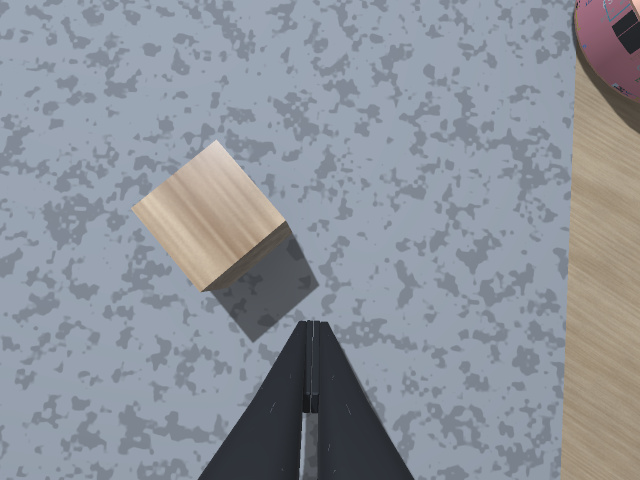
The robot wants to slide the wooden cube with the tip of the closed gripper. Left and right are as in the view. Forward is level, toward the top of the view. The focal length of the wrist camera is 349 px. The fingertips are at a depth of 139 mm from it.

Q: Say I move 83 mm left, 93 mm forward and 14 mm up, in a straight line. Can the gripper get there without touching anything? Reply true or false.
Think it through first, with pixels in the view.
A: Path of the gripper's tip: (313, 328) to (97, 87)
Height above the table: 13 mm to 27 mm
After 31 mm, a finger hits the wooden cube at (245, 262).
Answer: false

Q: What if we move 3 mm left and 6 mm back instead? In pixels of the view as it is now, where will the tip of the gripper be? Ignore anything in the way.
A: (305, 344)

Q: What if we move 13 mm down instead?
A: (313, 324)

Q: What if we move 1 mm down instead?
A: (313, 329)
